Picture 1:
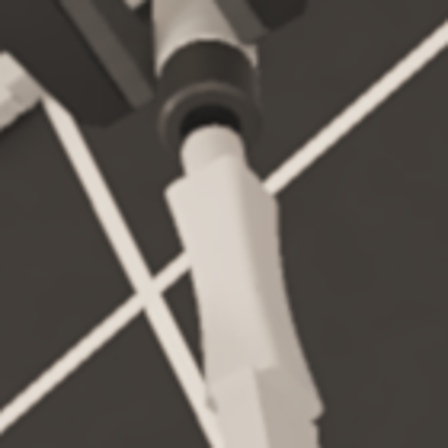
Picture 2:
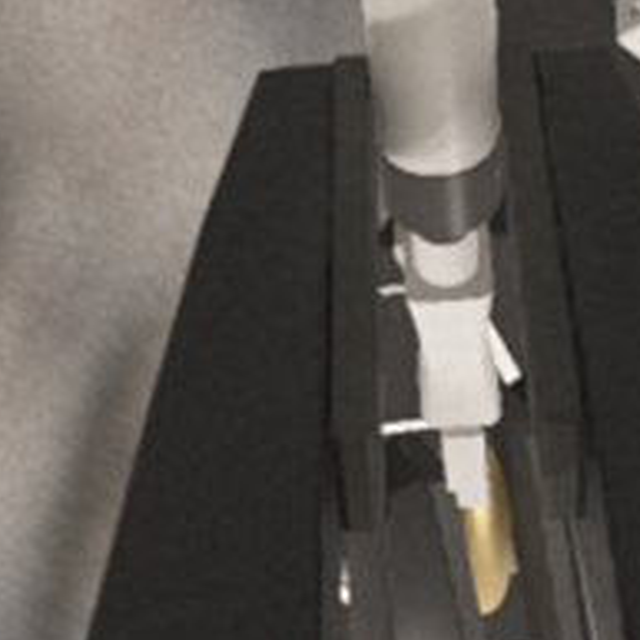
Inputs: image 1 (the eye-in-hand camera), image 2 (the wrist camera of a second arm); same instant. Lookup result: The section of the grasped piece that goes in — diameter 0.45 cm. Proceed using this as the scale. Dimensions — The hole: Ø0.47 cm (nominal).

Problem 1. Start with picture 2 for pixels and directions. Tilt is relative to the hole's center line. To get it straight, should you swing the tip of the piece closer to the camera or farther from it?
farther

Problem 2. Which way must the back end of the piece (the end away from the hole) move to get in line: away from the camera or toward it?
Toward it

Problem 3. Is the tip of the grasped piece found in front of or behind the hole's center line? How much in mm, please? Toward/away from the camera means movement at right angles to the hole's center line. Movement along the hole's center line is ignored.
0.1 mm behind

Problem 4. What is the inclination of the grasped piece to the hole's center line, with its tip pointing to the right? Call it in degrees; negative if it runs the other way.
-1
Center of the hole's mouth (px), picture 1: [210, 130]
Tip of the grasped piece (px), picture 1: [211, 148]
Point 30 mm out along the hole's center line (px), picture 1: [230, 407]
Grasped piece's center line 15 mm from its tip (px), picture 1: [242, 298]
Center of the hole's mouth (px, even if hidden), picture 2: [442, 198]
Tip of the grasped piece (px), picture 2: [442, 219]
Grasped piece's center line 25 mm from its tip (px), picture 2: [459, 387]
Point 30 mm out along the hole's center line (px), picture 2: [459, 453]
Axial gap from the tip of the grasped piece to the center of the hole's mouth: 2.2 mm
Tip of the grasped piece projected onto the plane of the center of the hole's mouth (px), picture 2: [441, 197]
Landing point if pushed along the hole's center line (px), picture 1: [210, 130]
